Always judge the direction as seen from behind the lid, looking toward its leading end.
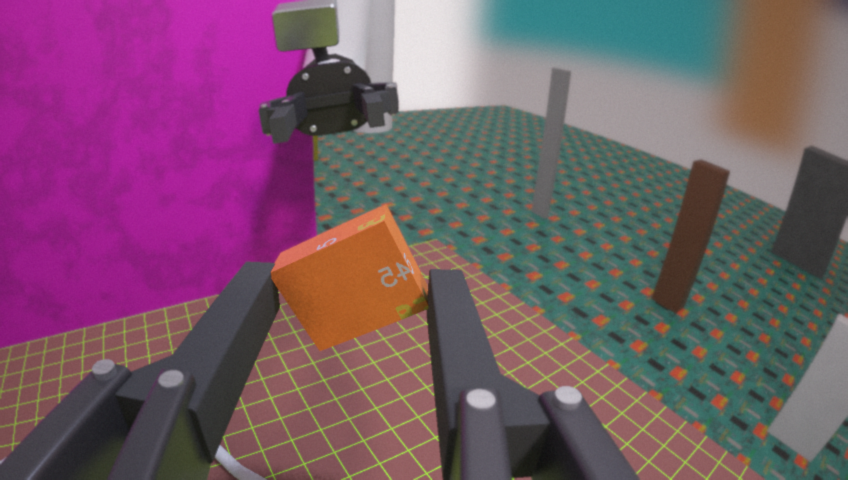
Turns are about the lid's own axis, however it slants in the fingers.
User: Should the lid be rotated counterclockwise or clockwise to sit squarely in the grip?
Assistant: clockwise
